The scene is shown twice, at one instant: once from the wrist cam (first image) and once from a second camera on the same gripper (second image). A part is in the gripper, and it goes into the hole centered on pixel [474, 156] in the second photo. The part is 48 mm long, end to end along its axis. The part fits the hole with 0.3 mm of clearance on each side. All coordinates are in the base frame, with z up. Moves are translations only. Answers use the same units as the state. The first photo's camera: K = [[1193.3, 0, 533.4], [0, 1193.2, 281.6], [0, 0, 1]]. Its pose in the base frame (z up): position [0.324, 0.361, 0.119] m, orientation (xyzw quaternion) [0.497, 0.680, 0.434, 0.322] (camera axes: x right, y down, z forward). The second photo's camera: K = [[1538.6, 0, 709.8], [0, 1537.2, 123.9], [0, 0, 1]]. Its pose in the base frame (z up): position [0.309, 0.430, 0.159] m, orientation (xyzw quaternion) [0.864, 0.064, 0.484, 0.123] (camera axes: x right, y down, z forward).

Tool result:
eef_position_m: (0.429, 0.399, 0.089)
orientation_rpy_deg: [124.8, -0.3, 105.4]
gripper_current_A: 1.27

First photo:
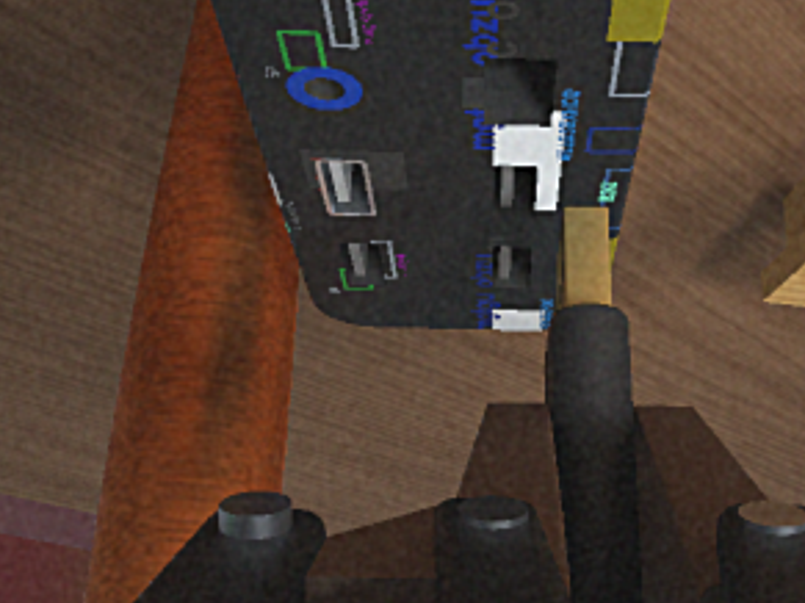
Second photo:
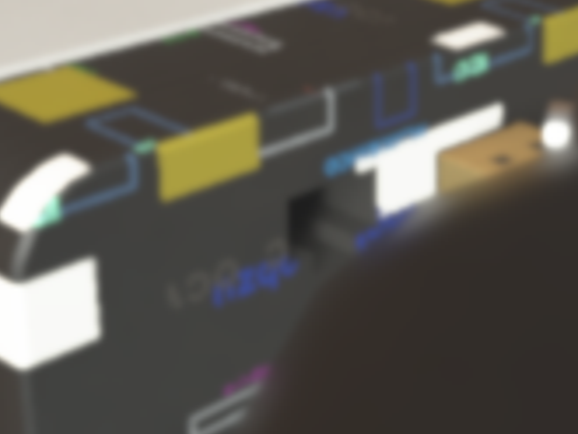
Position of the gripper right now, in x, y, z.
(0.429, 0.399, 0.089)
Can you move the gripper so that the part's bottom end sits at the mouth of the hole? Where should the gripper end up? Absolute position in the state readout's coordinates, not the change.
(0.442, 0.395, 0.078)
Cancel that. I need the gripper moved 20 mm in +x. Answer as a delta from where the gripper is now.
(0.020, 0.000, 0.000)
